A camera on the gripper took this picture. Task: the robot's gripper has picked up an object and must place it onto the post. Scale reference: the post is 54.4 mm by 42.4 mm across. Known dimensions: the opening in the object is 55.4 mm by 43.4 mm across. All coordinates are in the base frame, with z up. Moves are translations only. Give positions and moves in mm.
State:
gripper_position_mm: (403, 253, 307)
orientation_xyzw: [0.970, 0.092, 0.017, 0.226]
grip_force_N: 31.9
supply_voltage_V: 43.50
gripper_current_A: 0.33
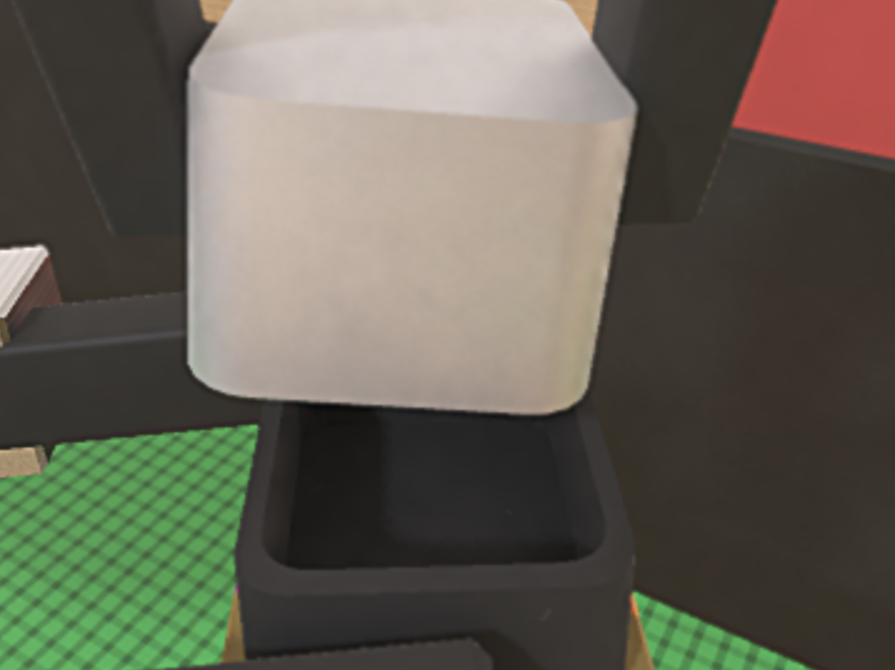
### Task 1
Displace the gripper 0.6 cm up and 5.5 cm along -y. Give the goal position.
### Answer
(403, 198, 313)

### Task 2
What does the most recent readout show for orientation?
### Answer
[0.970, 0.092, 0.017, 0.226]
